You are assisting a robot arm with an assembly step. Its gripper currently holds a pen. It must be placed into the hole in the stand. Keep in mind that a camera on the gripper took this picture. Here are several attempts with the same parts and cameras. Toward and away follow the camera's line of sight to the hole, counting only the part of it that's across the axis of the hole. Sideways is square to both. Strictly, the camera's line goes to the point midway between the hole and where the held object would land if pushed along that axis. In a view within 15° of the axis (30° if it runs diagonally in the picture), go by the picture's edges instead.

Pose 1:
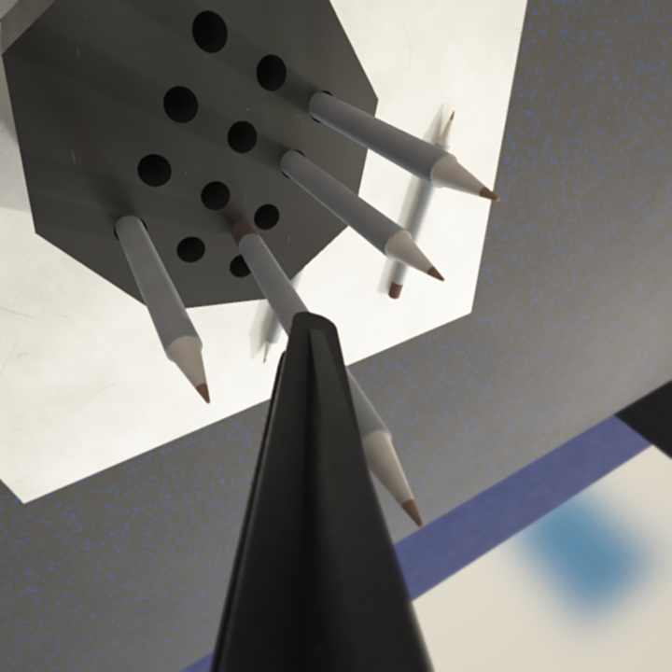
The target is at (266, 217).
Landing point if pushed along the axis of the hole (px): (240, 228)

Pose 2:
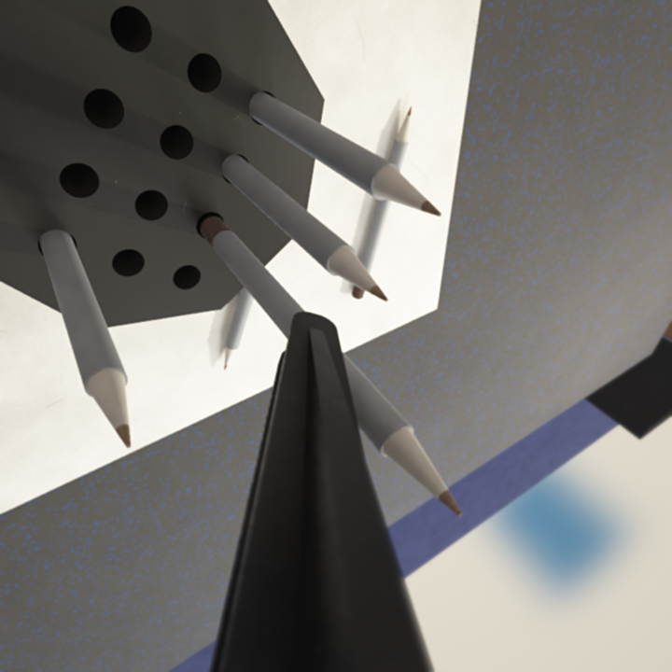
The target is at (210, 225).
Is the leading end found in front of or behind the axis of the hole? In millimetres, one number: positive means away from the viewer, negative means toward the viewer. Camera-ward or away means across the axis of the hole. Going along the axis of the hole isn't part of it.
0.0
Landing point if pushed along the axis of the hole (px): (210, 225)

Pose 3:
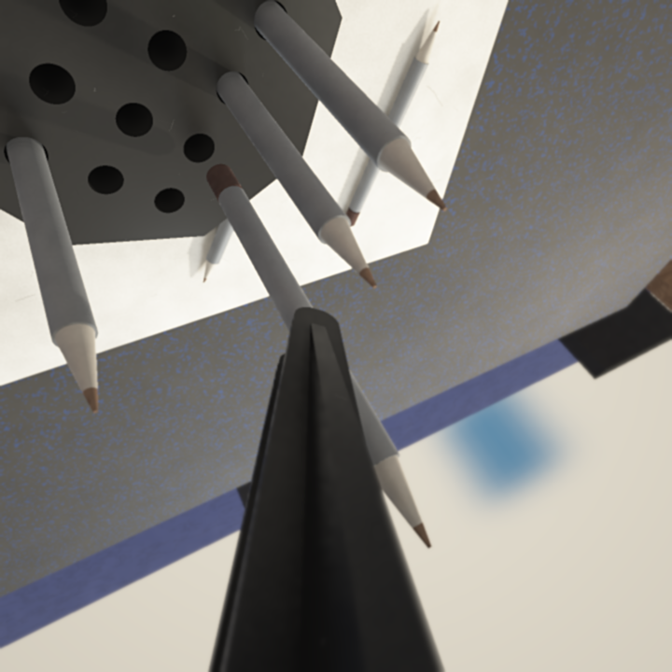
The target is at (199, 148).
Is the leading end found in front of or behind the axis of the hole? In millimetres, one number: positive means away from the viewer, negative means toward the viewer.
5.0
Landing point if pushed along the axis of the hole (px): (210, 160)

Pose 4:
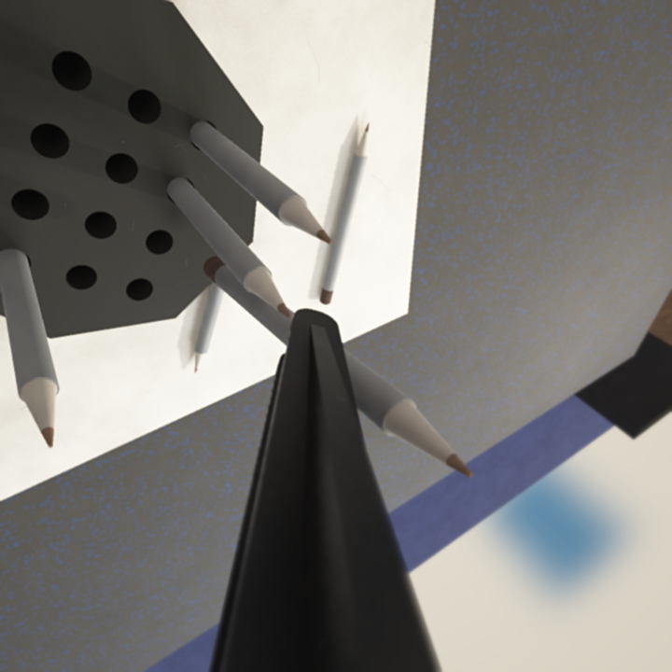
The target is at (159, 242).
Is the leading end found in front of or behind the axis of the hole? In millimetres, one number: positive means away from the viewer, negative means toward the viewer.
6.6
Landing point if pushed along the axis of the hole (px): (194, 241)

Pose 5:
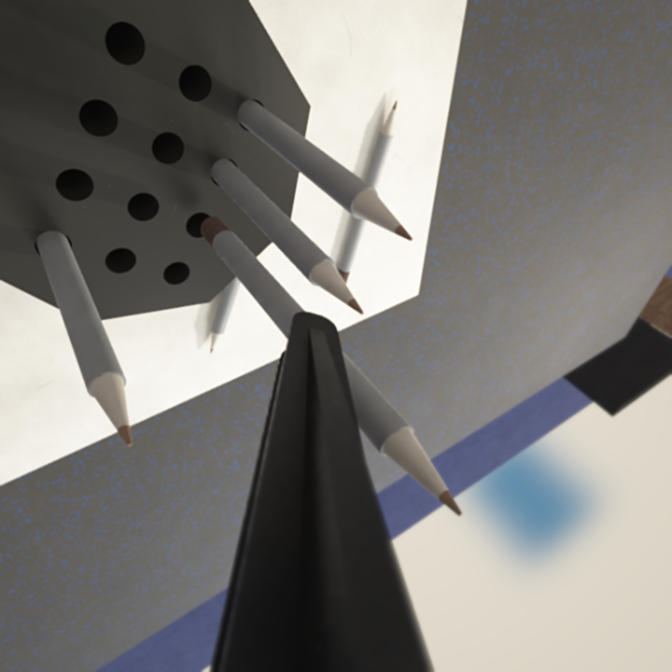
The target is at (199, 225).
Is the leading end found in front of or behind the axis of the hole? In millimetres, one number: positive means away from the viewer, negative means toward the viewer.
-3.0
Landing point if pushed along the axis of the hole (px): (200, 213)

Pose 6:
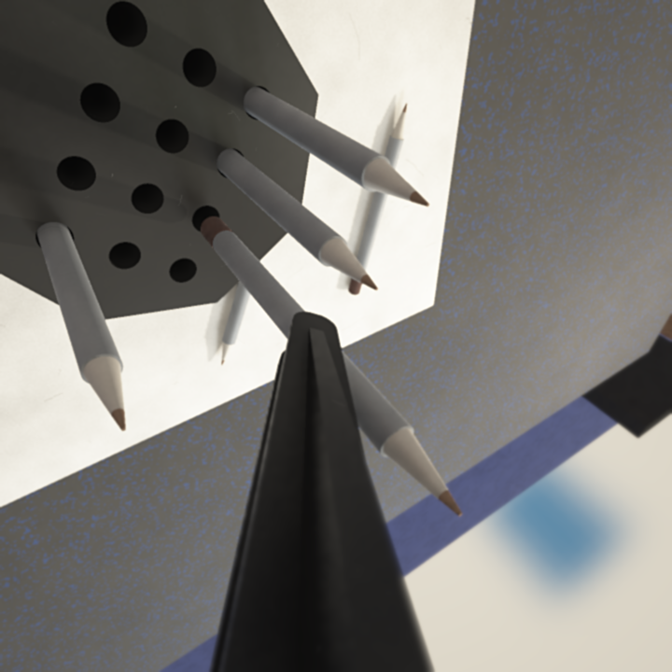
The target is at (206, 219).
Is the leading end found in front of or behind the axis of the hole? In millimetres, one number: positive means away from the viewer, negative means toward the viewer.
0.4
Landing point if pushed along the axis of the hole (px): (206, 220)

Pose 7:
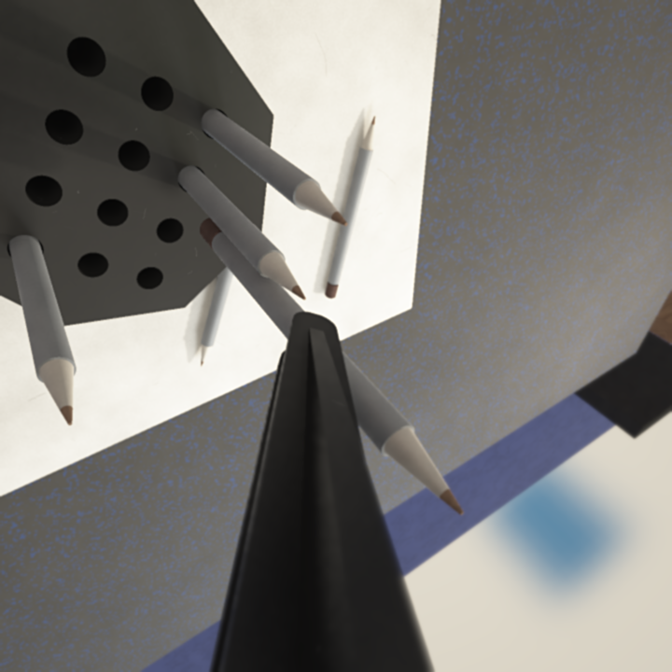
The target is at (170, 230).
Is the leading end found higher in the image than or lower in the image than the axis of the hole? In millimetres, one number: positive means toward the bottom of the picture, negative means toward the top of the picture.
-7.4
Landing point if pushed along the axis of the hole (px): (190, 203)

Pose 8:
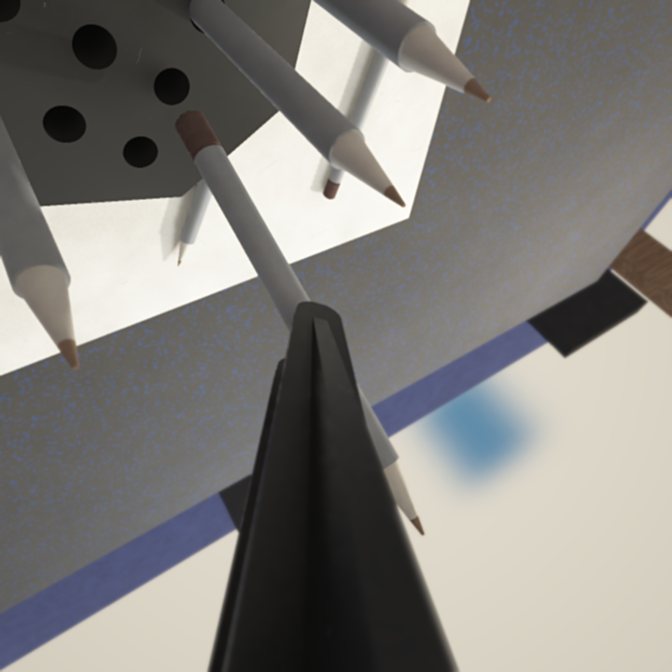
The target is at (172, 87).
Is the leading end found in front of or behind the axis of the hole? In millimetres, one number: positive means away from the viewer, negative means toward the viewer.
2.2
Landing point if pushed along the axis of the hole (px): (172, 98)
